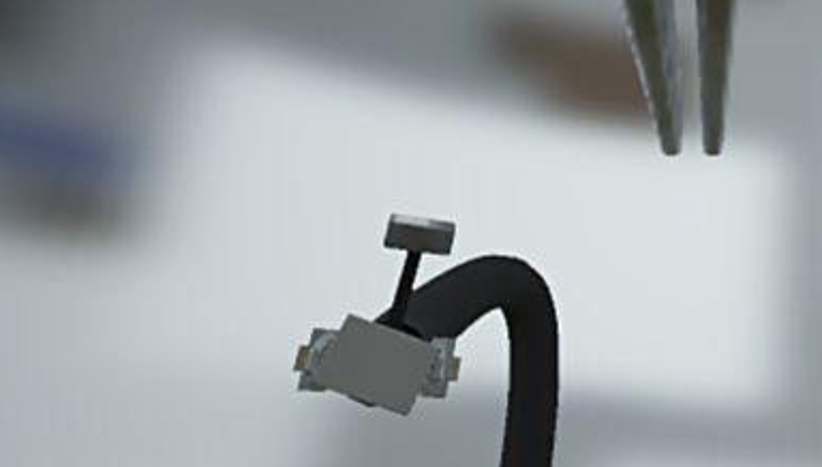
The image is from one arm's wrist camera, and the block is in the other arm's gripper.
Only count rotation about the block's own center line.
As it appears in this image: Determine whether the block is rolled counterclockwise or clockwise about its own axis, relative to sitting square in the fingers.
Clockwise
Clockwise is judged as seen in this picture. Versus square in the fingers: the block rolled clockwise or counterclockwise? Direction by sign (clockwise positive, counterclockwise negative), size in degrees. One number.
16
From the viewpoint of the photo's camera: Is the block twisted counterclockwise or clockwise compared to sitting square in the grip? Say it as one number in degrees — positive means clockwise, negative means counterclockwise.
16
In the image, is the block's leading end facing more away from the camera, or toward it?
Toward
